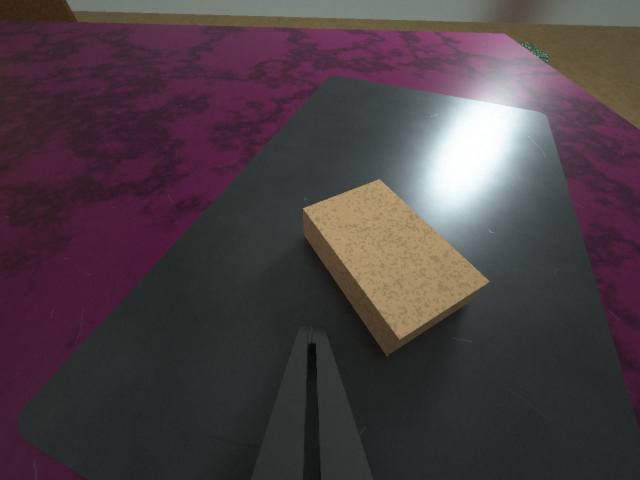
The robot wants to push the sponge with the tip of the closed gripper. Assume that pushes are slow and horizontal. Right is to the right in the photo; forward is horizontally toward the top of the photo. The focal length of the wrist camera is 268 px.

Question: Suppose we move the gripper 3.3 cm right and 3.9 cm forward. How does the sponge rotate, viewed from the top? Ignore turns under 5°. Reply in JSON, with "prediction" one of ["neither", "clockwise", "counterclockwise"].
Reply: {"prediction": "neither"}

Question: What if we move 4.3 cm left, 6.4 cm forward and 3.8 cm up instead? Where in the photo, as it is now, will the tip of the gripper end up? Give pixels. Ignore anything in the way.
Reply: (243, 207)

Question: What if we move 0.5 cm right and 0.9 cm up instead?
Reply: (319, 328)

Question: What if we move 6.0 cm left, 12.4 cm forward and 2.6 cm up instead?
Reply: (238, 164)

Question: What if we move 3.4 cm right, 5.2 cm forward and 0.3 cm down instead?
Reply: (361, 263)
